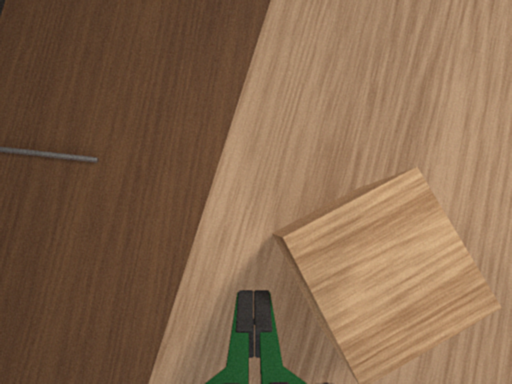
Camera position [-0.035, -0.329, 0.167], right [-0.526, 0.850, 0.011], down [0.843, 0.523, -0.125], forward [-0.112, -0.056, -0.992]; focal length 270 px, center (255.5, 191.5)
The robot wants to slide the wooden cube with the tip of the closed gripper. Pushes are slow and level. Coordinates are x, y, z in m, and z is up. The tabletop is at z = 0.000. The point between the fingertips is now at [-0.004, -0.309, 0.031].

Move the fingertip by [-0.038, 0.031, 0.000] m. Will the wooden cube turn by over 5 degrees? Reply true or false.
false

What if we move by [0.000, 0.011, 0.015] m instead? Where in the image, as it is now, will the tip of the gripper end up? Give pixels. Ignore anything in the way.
[275, 326]

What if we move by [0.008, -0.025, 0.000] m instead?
[200, 288]

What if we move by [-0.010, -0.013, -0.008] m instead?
[243, 268]

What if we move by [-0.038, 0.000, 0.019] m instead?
[300, 236]
